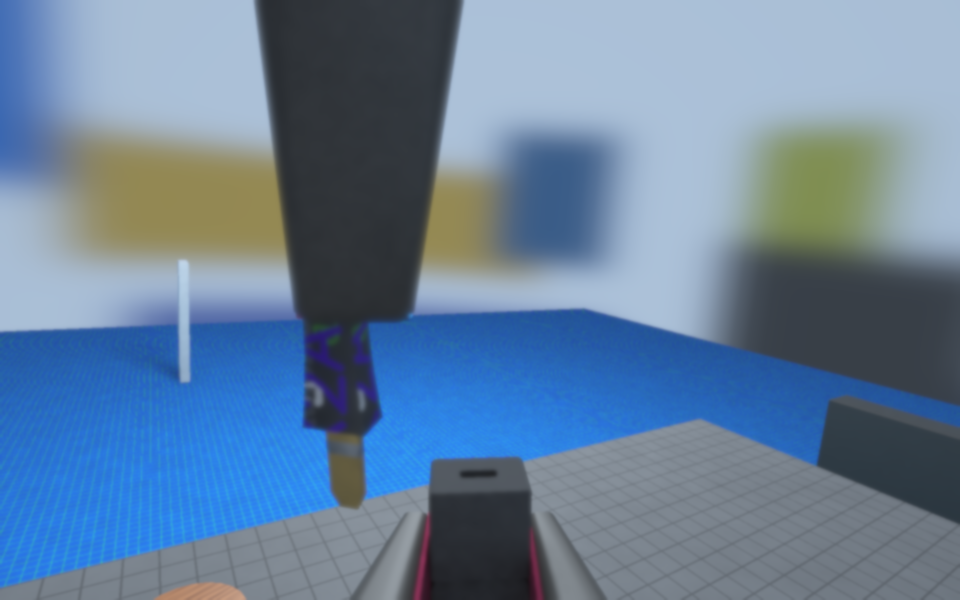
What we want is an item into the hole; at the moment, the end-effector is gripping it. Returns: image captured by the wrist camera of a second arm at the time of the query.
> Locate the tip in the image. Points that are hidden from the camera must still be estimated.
[349, 506]
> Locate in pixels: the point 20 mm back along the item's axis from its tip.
[338, 353]
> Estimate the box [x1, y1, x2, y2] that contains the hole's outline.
[459, 469, 497, 477]
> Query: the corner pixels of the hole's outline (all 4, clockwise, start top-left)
[459, 470], [496, 469], [497, 476], [460, 477]
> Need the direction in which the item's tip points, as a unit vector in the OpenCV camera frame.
[0.00, 0.96, 0.26]
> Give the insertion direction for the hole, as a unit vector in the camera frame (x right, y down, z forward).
[0.00, 0.99, 0.17]
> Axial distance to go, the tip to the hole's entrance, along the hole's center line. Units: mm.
0 mm
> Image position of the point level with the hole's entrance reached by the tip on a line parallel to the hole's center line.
[349, 507]
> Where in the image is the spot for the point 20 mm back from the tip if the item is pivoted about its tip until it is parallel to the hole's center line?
[341, 347]
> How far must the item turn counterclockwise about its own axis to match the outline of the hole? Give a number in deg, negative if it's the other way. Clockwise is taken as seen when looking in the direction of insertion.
18
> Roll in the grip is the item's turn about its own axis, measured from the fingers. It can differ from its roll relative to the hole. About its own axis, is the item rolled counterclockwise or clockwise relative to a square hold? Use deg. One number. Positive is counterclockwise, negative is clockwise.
-31
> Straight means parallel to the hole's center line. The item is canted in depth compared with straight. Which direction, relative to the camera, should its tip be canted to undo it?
Toward the camera
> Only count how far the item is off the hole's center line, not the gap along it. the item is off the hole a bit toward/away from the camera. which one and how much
toward, 6 mm
